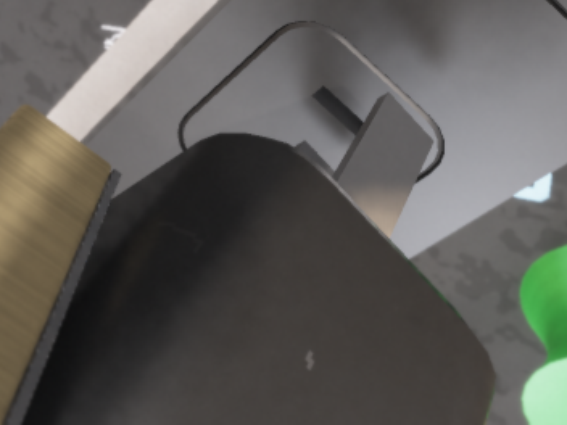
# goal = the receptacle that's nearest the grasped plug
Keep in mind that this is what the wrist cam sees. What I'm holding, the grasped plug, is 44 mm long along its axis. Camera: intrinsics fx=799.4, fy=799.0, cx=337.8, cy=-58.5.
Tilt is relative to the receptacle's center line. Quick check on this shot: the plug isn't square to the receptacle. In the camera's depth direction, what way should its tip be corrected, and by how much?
Away from the camera, 6°
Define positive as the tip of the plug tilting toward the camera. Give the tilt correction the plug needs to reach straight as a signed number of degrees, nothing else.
-6
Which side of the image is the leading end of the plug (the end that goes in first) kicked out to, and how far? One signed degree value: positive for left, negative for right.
-6°
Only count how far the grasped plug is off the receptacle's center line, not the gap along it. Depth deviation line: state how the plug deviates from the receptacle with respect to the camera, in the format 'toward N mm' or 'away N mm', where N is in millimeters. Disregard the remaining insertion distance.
toward 6.7 mm
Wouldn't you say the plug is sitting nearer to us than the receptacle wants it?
Yes
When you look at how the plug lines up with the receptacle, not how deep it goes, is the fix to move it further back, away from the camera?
Yes
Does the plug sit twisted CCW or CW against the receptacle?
It sits twisted 4° CW.
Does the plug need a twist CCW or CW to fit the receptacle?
It needs a 4° twist CCW.
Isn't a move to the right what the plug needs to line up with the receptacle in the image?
No
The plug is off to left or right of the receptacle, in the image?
Right
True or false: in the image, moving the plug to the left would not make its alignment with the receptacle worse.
True
